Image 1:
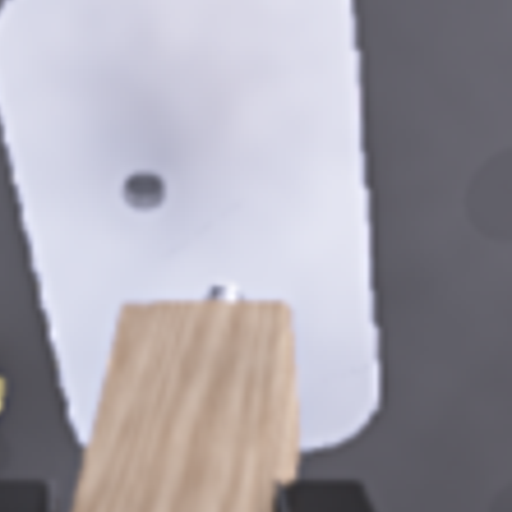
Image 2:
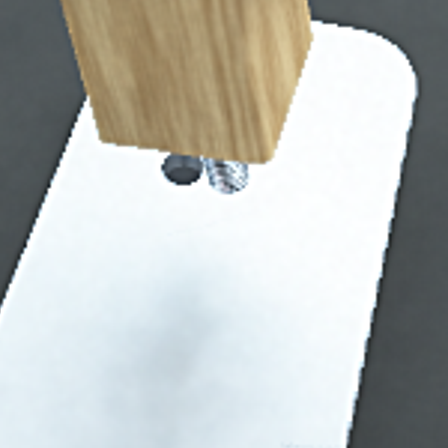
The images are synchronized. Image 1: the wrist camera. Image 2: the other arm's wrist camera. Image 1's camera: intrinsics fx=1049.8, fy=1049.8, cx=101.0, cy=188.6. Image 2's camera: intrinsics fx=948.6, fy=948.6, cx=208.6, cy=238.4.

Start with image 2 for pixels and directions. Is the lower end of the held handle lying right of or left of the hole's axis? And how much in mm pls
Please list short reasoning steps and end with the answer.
Tip at (229, 178), hole at (182, 167)
Gap along the axis ≈ 16.8 mm
Pushed straight in, it lands at (229, 237)
Its miss has a component of 43.8 px right
Scale that way ≈ 6.3 px/mm
Offset = 43.8 / 6.3 = 7.0 mm
Answer: 7.0 mm right

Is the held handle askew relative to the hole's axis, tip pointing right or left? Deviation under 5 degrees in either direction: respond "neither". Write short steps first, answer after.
Tip at (229, 178)
30 mm back along its center line: (191, 16)
If it were straight, that would be at (230, 32)
The difference has a component of 38.4 px left
At about 8.84 px/mm, that's 38.4 / 8.84 = 4.3 mm
Its rear end leans asin(4.3 / 30) = 8° that way, so its tip points right
Answer: Right

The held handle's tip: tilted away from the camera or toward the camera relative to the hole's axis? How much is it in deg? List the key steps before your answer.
If it were straight, the held handle would be seen about 33° from end-on
It's seen about 39° from end-on
Its rear end leans 39 - 33 = 6° away from the camera, so its tip points toward the camera
Answer: 6 degrees toward

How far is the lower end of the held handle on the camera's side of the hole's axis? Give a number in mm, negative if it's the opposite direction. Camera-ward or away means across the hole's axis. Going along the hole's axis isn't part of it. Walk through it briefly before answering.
Image 2: tip at (229, 178), hole at (182, 167)
Image 1: tip at (225, 299), hole at (144, 191)
Let g be the gap along the axis, d the offset away from image 2's camera, and s the offset to the right in image 2
s ≈ 6.9 mm
In image 2 it looks -2.0 mm out along the axis: 0.55 g + 0.83 d - 0.03 s = -2.0
In image 1 it looks 15.8 mm out along the axis: 0.46 g - 0.8 d - 0.38 s = 15.8
Solving: g = 16.9 mm, d = -13.3 mm
Answer: 13.3

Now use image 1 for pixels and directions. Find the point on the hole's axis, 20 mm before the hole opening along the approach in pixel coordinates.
(144, 257)

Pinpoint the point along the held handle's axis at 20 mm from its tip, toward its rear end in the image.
(209, 379)

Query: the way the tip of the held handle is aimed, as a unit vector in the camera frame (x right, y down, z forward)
[0.21, -0.43, 0.88]

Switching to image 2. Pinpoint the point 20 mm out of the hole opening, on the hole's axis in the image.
(177, 90)

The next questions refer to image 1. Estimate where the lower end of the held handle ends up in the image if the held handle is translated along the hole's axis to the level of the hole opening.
(218, 241)

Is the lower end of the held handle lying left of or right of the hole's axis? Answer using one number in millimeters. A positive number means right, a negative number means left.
11.2

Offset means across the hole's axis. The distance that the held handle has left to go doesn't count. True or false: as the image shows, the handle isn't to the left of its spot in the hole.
True
